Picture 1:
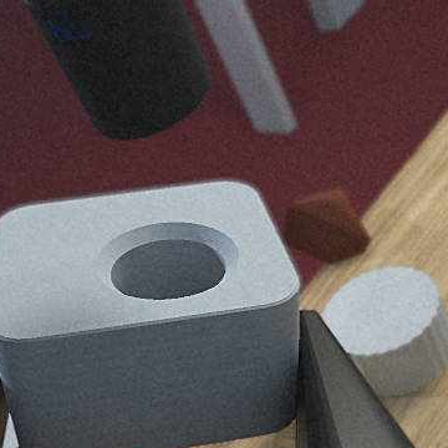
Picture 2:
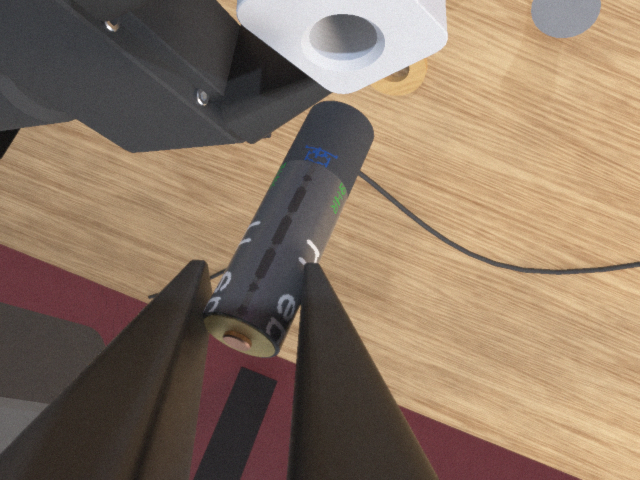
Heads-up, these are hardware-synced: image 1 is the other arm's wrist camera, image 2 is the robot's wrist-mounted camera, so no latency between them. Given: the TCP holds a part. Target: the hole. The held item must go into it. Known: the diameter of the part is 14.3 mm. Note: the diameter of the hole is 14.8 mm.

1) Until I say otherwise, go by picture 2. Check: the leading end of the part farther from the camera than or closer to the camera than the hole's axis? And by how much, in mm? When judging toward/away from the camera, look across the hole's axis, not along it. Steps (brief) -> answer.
Picture 2: tip at (341, 125), hole at (343, 44)
Picture 1: tip at (152, 99), hole at (167, 258)
Let g be the gap along the axis, d the offset away from picture 2's camera, and s the offset to the right in picture 2
s ≈ 0.0 mm
In picture 2 it looks 15.9 mm out along the axis: 0.76 g + 0.65 d = 15.9
In picture 1 it looks 17.7 mm out along the axis: 0.85 g - 0.3 d + 0.44 s = 17.7
Solving: g = 20.9 mm, d = 0.1 mm
Answer: farther, 0.1 mm
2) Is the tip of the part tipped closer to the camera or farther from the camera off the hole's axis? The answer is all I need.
farther
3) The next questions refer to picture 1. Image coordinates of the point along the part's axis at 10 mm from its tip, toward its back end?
(114, 22)
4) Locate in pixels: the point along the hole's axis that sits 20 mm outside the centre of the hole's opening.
(152, 107)
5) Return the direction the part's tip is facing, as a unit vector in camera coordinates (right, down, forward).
[0.33, 0.62, 0.71]
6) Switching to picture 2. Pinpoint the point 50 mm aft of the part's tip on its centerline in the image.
(239, 337)
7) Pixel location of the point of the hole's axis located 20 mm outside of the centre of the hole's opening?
(341, 122)
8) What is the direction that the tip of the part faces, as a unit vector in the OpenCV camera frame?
[0.36, -0.79, 0.50]
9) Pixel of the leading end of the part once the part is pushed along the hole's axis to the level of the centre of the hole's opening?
(342, 44)
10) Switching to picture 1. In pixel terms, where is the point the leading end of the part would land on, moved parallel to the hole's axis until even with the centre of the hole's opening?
(167, 258)
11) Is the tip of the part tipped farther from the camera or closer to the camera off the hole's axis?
farther
